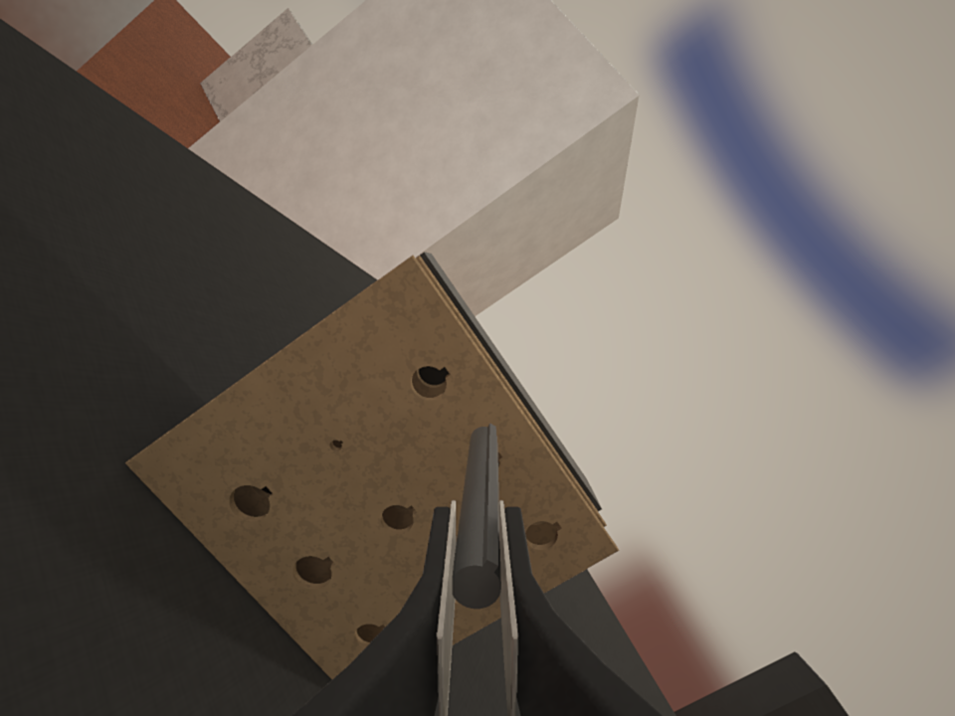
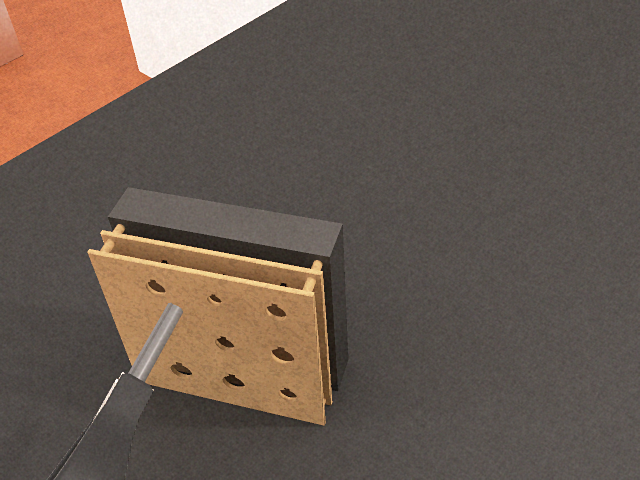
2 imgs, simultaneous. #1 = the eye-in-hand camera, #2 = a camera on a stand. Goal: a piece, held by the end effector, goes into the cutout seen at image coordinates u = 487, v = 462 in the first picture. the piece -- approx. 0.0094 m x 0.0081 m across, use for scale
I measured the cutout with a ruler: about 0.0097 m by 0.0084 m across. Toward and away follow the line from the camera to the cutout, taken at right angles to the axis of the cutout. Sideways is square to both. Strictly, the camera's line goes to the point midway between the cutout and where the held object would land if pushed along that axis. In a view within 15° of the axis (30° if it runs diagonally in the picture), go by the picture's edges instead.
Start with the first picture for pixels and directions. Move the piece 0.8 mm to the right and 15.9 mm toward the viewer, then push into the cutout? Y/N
No. That move goes the wrong way. Swing the piece's tail end 2° to the right, pivoting on its tip. Turn it 26° clockwise, as seen from its tail end. Shift the piece 0.8 mm to the right and 15.9 mm away from the viewer. Then push it straight in.
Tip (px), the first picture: (483, 439)
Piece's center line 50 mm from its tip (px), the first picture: (477, 551)
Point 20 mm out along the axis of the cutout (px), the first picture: (489, 494)
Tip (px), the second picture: (175, 309)
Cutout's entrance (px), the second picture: (214, 301)
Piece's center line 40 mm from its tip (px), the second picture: (140, 372)
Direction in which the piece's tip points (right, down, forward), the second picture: [0.31, -0.71, 0.63]
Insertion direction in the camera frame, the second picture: [0.28, -0.70, 0.66]
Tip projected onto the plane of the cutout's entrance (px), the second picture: (187, 286)
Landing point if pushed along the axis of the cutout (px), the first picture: (483, 419)
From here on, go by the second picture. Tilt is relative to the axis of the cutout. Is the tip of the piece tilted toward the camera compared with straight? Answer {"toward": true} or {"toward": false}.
{"toward": true}
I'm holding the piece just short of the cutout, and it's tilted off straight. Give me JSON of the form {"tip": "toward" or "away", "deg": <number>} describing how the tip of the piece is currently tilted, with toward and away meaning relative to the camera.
{"tip": "toward", "deg": 2}
